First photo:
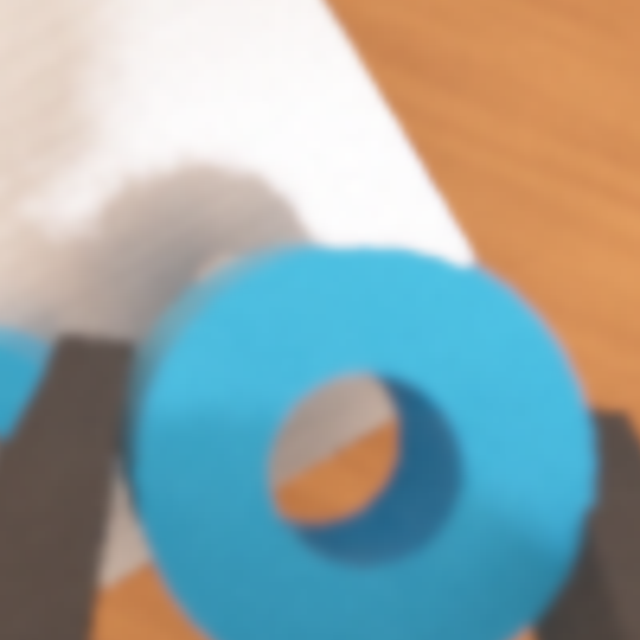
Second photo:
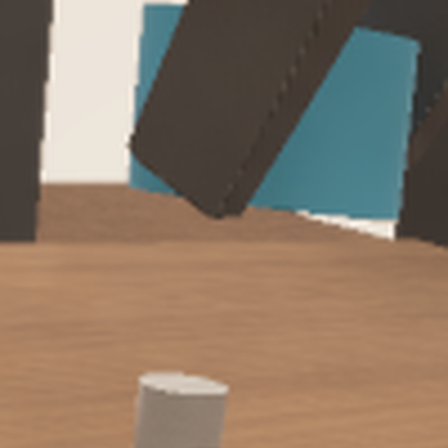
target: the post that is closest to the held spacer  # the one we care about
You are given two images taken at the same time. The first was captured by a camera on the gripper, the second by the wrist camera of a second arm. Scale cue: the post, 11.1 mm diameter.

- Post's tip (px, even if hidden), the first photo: x=257, y=335
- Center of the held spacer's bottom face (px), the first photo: x=315, y=438
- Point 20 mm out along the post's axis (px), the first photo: x=270, y=356
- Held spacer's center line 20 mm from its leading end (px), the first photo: x=363, y=468
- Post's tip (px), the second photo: x=183, y=384
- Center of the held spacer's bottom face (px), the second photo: x=264, y=204
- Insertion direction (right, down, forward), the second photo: [-0.15, 0.93, 0.33]
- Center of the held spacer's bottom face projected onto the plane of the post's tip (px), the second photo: x=243, y=389
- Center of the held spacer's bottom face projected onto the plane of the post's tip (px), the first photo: x=293, y=402

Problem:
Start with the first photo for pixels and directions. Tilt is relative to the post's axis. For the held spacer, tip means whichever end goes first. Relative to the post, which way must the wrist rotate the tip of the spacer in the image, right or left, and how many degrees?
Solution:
Right, 5 degrees

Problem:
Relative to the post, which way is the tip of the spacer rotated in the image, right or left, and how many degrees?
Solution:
Left, 5 degrees

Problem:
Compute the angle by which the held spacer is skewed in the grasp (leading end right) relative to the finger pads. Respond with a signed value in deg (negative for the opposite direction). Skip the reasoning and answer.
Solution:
-4

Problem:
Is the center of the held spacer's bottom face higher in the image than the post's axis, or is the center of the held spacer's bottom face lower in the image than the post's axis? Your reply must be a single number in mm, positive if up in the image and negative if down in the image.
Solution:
-6.6

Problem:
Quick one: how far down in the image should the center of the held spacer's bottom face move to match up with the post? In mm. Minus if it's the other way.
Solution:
-6.6

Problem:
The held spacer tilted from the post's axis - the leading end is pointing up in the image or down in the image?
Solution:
Down
